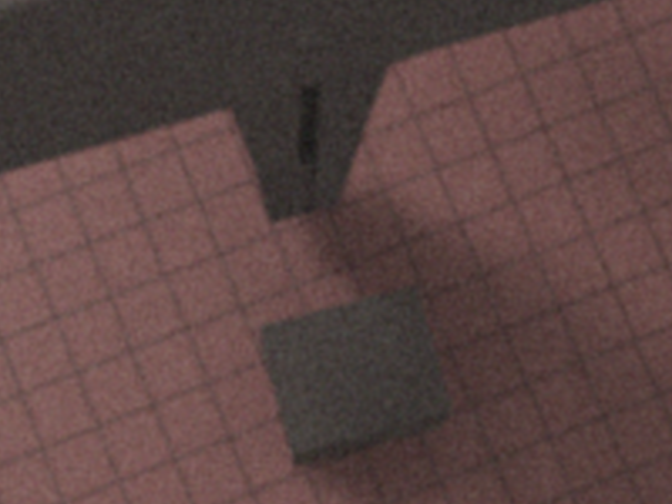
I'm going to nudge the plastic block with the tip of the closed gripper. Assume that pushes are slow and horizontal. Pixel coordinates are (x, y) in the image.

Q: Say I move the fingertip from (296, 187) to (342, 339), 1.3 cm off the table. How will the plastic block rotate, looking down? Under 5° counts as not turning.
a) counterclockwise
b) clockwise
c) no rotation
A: c
